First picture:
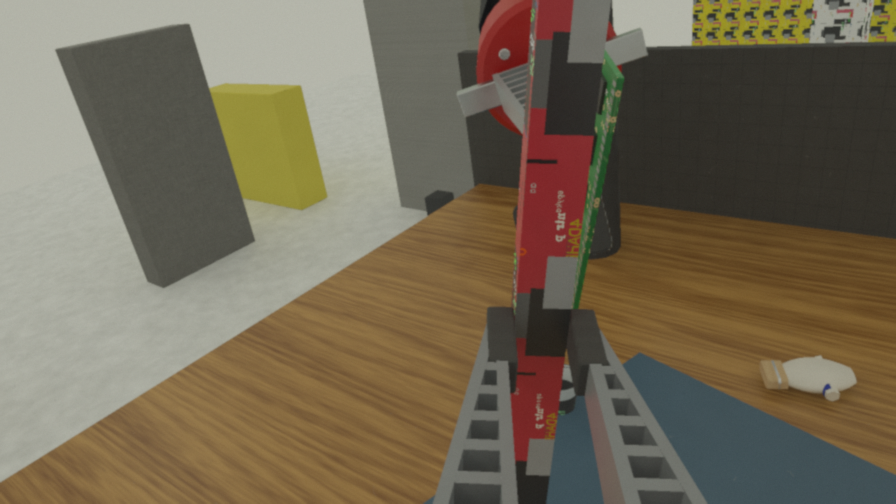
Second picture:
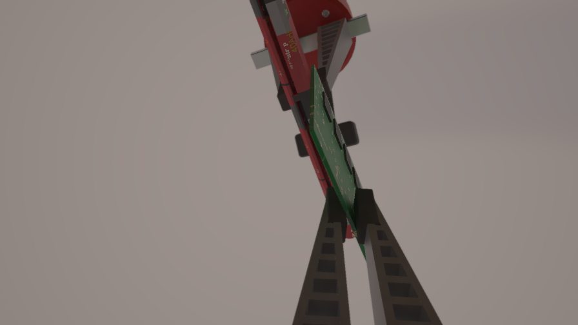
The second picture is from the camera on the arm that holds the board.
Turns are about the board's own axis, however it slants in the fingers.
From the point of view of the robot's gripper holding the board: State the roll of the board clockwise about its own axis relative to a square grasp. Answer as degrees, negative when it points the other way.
-24
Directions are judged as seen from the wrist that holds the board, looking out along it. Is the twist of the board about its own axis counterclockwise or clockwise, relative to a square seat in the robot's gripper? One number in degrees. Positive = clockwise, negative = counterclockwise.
-24
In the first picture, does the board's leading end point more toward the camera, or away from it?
toward
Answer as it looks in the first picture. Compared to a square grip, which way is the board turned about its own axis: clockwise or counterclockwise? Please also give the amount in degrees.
clockwise, 24 degrees
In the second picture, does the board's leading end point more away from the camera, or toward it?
away
